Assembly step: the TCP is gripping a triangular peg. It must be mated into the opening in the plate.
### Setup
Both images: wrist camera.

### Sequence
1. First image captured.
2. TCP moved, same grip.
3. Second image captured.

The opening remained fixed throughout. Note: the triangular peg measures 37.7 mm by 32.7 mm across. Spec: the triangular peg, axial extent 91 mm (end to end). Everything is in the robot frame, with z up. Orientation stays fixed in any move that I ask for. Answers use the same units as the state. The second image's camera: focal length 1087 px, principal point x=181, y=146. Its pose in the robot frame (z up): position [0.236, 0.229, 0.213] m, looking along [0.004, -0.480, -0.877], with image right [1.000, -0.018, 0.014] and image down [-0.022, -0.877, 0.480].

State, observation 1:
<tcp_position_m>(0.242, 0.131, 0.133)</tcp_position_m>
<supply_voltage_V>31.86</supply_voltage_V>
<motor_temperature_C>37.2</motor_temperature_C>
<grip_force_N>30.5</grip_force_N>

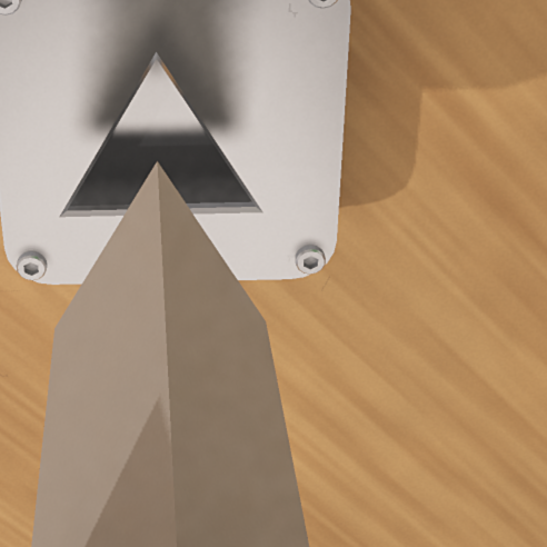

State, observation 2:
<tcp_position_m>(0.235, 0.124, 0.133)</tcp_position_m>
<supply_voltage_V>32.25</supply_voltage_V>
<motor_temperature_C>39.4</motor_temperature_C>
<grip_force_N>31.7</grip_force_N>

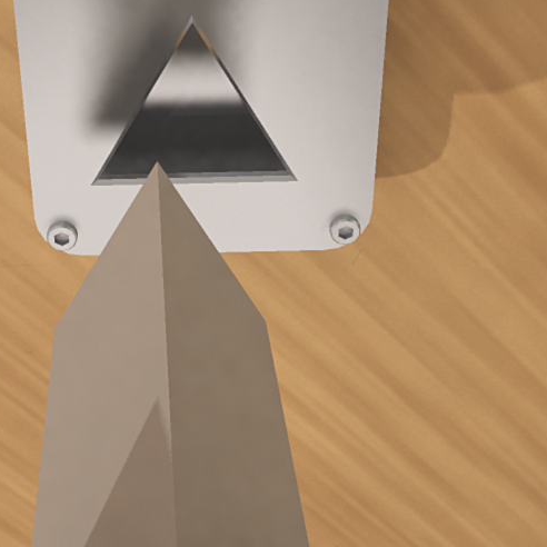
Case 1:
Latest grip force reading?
31.7 N
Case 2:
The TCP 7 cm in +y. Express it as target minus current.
(0.000, 0.070, 0.000)
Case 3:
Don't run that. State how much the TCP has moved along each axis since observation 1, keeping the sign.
(-0.007, -0.007, 0.000)
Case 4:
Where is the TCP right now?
(0.235, 0.124, 0.133)
